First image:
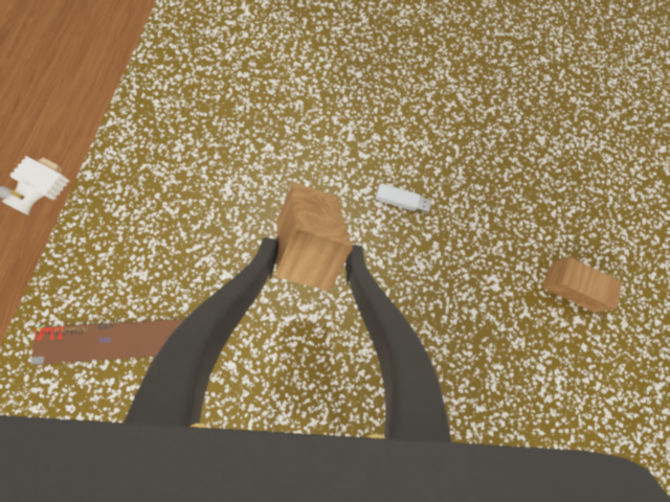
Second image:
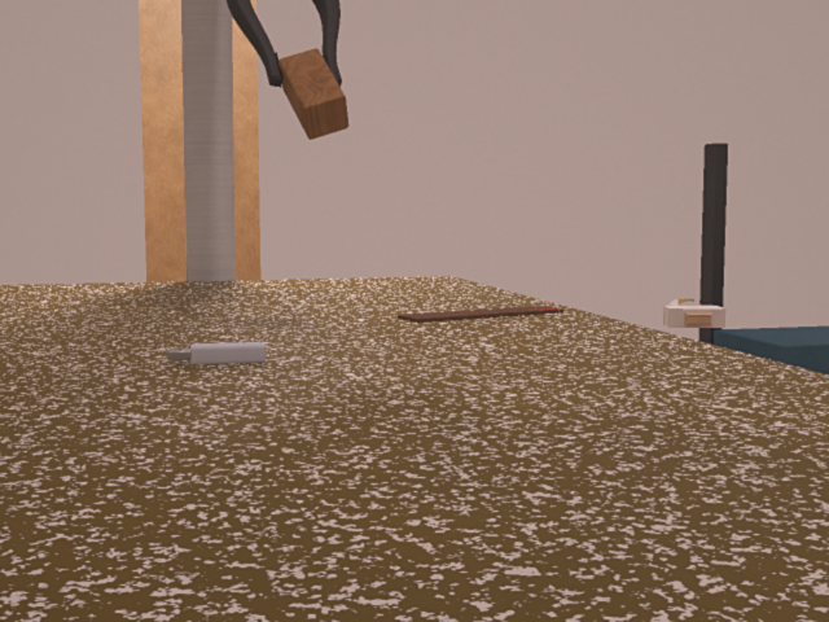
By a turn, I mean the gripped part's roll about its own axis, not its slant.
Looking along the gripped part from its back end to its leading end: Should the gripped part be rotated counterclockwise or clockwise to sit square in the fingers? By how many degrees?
Counterclockwise, 19 degrees
